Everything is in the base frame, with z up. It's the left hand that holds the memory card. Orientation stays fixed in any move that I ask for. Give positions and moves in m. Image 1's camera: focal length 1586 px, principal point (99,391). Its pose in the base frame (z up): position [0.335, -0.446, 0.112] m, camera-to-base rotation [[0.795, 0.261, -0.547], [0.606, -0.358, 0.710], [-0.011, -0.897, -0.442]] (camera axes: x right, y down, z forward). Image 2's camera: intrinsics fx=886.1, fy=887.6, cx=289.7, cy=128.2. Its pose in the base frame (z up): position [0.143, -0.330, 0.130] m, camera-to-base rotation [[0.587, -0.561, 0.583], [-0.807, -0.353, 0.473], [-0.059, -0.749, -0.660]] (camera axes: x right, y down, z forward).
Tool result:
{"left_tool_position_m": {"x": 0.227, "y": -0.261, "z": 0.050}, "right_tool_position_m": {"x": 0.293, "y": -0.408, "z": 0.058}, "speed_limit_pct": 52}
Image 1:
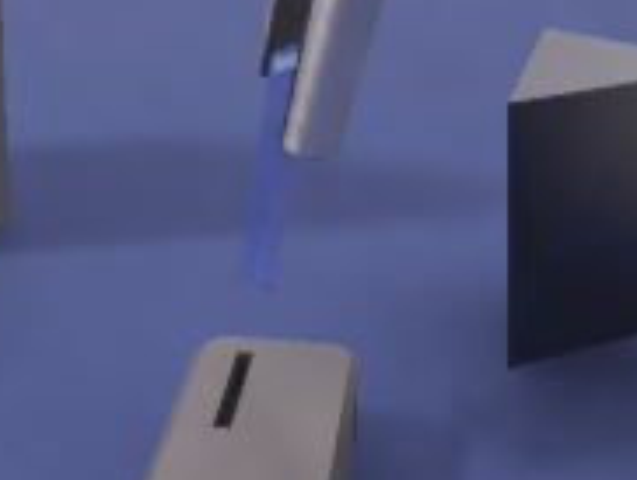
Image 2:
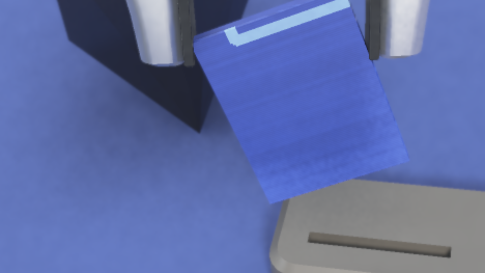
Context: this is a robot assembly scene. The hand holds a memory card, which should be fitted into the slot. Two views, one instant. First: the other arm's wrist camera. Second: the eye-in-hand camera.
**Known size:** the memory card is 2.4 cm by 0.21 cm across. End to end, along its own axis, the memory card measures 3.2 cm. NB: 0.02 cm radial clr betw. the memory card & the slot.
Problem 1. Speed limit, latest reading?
52%
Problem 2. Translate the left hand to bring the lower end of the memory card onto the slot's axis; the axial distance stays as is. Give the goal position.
{"x": 0.228, "y": -0.268, "z": 0.050}
